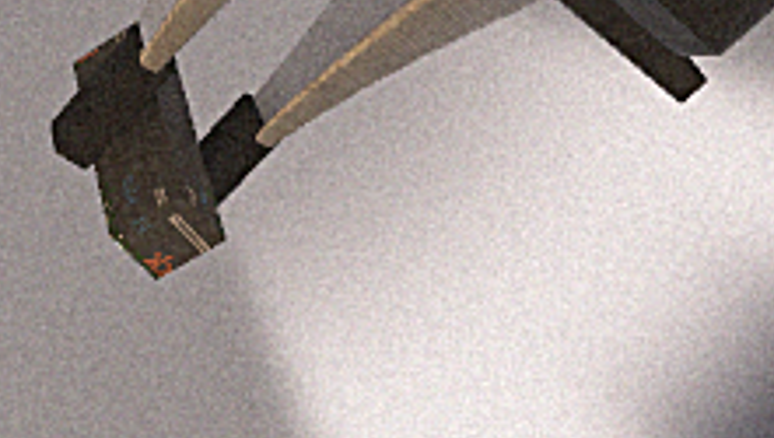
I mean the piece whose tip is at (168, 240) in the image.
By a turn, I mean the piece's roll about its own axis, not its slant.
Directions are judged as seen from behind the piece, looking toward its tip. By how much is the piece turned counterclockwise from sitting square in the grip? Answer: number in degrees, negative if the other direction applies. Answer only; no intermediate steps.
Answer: +17
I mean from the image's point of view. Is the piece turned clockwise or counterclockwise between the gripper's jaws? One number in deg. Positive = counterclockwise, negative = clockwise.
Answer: -17
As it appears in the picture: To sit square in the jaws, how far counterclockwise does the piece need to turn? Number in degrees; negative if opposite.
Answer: +17
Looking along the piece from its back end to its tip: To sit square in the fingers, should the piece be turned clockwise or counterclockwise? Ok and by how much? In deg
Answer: Clockwise, 17°
